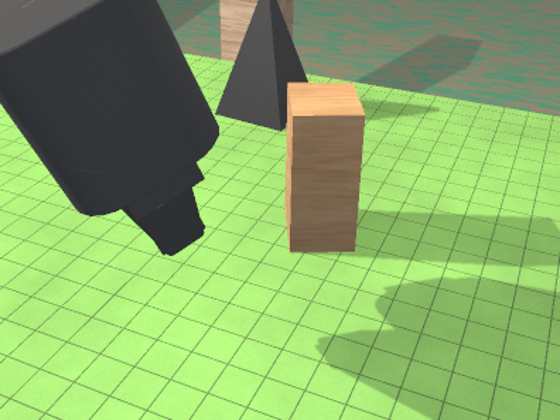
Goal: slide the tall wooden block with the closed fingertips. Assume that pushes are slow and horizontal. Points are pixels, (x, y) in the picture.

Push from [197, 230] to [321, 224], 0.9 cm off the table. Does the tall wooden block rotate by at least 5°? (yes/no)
yes
